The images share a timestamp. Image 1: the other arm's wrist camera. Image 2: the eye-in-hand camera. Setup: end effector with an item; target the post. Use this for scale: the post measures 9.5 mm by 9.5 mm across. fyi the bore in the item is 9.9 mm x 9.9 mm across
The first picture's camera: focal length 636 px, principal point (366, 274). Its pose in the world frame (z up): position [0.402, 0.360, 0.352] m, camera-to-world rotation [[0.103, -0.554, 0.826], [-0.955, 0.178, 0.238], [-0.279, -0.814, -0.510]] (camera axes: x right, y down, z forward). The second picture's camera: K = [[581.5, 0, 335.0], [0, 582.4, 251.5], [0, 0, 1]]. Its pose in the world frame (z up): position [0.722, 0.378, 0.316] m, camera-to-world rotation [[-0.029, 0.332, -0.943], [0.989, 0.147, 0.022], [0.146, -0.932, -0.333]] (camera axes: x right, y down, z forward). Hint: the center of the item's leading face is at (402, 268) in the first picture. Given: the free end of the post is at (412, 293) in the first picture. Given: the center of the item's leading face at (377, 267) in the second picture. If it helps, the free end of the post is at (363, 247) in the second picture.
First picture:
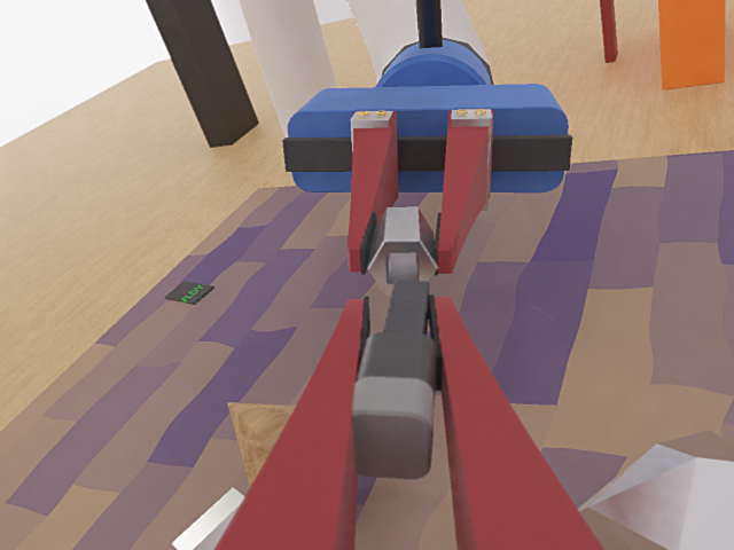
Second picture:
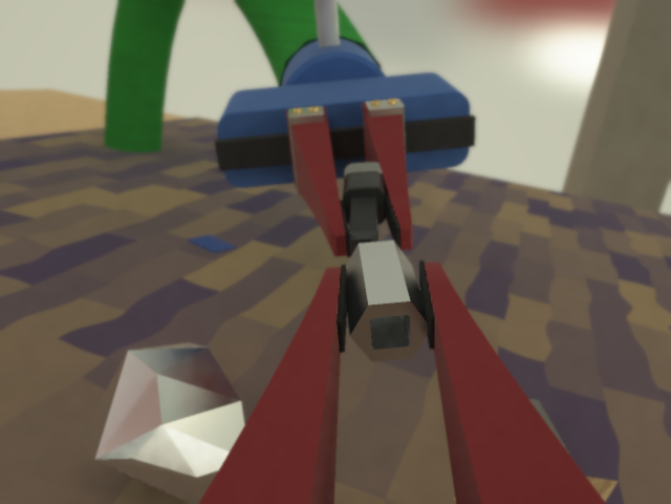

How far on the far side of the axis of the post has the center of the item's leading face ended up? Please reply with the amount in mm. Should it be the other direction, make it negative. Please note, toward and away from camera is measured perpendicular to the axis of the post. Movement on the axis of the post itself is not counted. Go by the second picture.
0
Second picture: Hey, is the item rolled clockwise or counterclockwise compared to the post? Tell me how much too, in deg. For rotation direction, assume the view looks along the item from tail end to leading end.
0°
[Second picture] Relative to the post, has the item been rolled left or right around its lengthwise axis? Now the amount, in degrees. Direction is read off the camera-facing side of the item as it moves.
0°
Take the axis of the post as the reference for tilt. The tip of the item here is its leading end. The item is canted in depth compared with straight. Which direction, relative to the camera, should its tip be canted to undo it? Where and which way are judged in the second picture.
Away from the camera
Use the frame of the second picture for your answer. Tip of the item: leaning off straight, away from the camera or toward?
Toward
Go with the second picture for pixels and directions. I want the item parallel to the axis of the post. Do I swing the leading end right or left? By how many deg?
right, 5°
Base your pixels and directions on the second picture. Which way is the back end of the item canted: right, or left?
It's canted right.
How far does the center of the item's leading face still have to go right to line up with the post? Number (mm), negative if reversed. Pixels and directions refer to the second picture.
-4
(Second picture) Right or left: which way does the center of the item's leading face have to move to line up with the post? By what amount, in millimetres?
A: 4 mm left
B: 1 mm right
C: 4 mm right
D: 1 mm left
A
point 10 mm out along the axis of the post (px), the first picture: (415, 276)
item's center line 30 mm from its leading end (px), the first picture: (402, 234)
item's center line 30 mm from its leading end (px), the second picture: (389, 328)
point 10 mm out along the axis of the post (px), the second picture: (363, 261)
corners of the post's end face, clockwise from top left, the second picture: (351, 236), (375, 235), (376, 257), (352, 258)
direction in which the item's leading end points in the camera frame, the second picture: [-0.04, -0.49, 0.87]
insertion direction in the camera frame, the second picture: [0.05, -0.45, 0.89]
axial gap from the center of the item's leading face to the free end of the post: 15 mm
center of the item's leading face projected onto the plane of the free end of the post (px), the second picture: (376, 245)
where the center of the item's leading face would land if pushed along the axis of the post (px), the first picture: (397, 291)
